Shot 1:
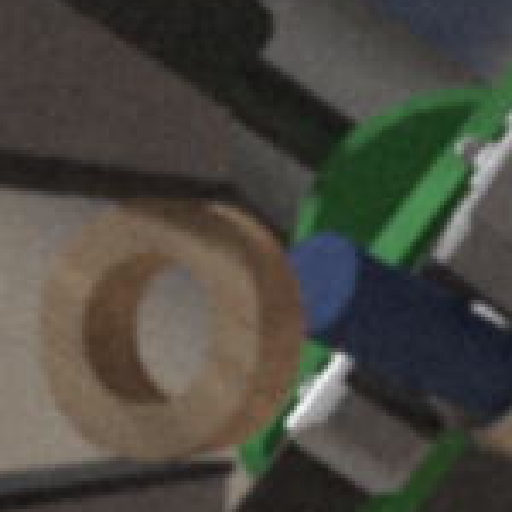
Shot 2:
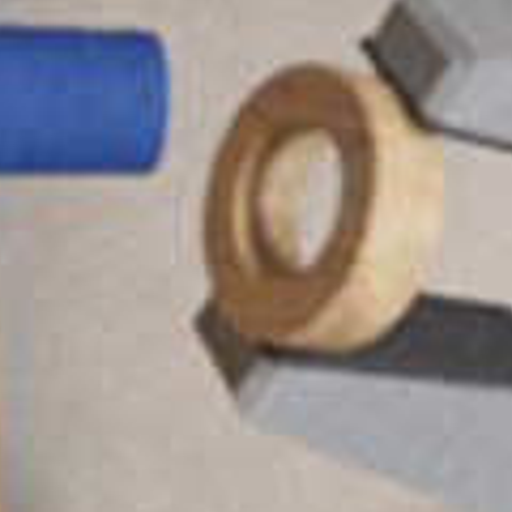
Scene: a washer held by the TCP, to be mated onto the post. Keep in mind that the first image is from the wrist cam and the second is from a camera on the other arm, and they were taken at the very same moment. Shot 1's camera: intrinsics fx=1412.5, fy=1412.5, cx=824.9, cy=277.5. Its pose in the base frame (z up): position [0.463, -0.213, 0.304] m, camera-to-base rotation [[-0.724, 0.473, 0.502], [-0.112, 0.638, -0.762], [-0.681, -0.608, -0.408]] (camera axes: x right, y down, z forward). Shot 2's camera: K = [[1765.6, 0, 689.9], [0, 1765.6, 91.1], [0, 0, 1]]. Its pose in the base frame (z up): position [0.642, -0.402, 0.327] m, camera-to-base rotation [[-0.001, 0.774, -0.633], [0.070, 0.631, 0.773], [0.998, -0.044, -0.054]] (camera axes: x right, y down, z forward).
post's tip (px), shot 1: (312, 282)
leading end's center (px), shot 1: (197, 328)
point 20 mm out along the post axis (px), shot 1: (144, 199)
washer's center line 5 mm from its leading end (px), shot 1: (156, 329)
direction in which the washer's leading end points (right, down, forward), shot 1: [0.25, 0.03, 0.97]
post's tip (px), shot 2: (149, 102)
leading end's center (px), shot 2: (284, 198)
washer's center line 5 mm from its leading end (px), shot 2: (337, 208)
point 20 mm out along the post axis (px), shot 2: (417, 106)
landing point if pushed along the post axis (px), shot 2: (131, 200)
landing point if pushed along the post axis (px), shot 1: (290, 367)

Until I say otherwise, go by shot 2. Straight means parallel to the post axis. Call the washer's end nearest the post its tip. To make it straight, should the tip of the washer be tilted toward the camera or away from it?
The tip should be tilted 18° away from the camera.

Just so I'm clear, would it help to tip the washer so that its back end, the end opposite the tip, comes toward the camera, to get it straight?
Yes

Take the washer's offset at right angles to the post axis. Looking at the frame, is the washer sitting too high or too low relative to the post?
Too low

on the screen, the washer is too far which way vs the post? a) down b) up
a

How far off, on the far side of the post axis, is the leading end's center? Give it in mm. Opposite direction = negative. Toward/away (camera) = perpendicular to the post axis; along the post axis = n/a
4.6

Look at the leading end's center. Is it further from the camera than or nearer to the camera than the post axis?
further

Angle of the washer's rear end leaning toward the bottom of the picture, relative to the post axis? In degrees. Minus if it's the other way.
10

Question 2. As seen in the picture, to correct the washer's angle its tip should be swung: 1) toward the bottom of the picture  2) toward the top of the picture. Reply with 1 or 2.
1
